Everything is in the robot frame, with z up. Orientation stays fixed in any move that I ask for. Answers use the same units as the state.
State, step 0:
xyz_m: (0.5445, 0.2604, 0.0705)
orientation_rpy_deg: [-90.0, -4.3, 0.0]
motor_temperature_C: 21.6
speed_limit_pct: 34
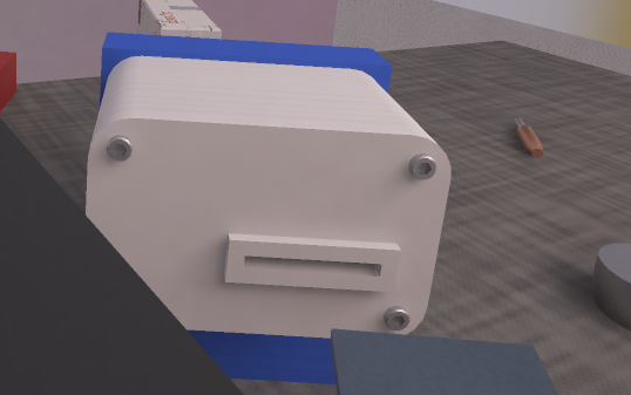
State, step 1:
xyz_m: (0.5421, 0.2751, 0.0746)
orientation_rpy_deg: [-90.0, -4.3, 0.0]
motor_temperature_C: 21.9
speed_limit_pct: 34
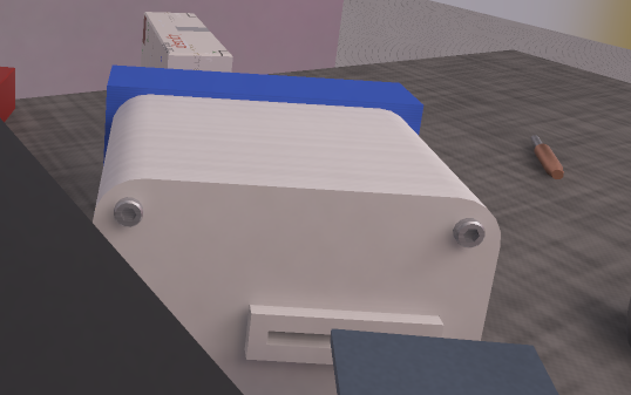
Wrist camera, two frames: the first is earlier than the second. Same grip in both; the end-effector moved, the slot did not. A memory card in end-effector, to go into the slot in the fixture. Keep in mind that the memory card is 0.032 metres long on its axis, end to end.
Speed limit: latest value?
34%

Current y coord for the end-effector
0.2751 m

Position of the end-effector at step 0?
(0.5445, 0.2604, 0.0705)
